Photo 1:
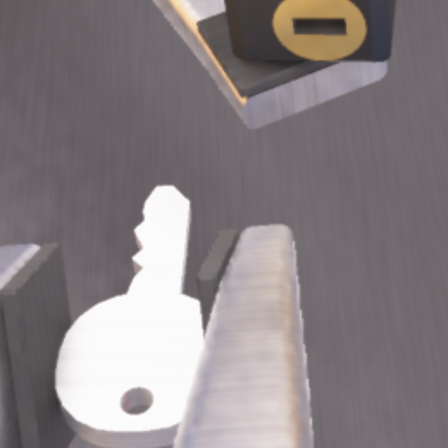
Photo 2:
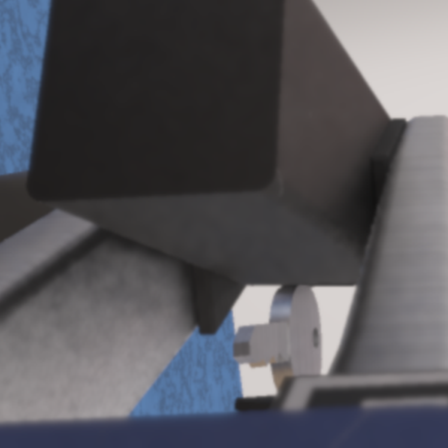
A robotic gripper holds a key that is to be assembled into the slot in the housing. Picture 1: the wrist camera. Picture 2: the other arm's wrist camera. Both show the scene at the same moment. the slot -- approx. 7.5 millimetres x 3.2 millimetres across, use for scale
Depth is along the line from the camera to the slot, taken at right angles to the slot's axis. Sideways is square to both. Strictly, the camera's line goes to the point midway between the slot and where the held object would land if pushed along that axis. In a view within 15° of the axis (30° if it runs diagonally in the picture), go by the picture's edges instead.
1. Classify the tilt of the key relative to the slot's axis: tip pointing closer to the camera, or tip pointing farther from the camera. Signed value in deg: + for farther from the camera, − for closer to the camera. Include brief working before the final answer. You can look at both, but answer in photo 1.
If it were straight, the key would be seen about 51° from end-on
It's seen about 46° from end-on
Its rear end leans 51 - 46 = 5° closer to the camera, so its tip points farther from the camera
Answer: 5
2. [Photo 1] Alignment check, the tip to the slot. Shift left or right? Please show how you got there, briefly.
Tip at (165, 193), slot at (319, 26)
Gap along the axis ≈ 18.7 mm
Pushed straight in, it lands at (190, 98)
Its miss has a component of 111.8 px left
Scale that way ≈ 6.96 px/mm
Offset = 111.8 / 6.96 = 16.1 mm
Answer: Right
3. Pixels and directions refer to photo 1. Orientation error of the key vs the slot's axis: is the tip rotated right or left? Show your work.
Tip at (165, 193)
30 mm back along its center line: (142, 375)
If it were straight, that would be at (117, 381)
The difference has a component of 24.2 px right
At about 8.42 px/mm, that's 24.2 / 8.42 = 2.9 mm
Its rear end leans asin(2.9 / 30) = 6° that way, so its tip points left
Answer: Left
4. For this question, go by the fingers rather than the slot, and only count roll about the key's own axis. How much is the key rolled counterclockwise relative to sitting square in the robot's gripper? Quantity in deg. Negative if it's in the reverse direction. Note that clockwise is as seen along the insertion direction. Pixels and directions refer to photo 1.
-6
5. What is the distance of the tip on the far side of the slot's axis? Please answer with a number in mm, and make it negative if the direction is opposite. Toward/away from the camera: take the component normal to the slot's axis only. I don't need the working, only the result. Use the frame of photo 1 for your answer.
19.5
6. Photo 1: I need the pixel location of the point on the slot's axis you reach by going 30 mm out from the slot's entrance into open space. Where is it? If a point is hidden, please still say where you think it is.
(294, 187)
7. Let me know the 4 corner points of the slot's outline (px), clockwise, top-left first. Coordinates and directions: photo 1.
(292, 17), (345, 18), (347, 35), (294, 34)
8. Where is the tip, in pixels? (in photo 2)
(241, 349)
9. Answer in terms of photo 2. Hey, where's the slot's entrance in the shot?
(309, 191)
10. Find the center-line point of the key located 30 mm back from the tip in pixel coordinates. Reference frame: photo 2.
(298, 340)
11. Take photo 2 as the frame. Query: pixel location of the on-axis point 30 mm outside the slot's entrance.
(351, 226)
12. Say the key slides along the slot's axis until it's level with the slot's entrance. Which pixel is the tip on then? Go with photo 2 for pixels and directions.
(201, 340)
